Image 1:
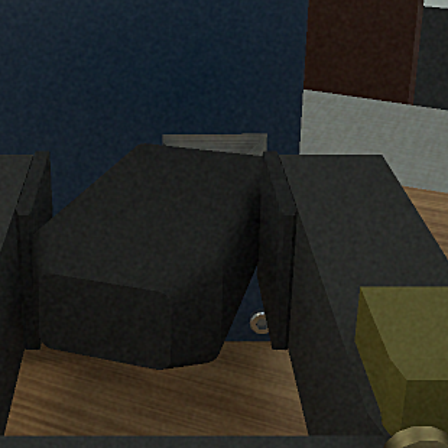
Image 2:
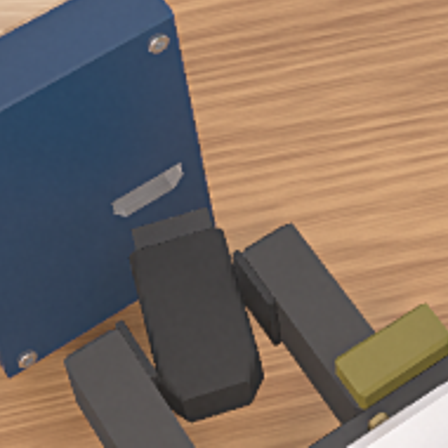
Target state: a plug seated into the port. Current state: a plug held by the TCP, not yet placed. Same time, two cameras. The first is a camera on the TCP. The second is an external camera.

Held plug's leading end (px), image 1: (214, 172)
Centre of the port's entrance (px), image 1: (214, 154)
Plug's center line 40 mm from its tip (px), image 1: (131, 283)
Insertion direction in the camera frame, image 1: [-0.01, -0.30, 0.96]
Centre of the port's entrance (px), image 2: (148, 192)
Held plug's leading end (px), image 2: (171, 227)
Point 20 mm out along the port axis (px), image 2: (192, 251)
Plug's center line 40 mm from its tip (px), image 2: (209, 369)
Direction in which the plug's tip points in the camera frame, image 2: [-0.28, -0.59, 0.76]
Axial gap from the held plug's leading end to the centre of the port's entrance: 13 mm
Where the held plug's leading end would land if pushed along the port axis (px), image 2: (142, 188)
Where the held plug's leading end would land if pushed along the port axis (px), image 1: (208, 140)

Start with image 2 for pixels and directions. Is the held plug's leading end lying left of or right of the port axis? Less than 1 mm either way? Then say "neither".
neither

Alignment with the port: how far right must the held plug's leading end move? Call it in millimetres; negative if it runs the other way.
+1

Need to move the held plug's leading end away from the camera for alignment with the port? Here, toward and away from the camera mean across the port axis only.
Yes

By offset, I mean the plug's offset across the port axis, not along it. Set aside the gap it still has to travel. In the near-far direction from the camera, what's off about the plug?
It's too near the camera.

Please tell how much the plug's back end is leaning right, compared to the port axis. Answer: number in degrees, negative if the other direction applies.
-16.2

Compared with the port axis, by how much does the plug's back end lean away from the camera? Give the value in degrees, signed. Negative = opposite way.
-10.2

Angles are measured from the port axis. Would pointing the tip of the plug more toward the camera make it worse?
No

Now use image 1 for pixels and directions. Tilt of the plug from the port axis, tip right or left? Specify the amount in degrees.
Right, 16.5 degrees

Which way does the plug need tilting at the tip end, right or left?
Left
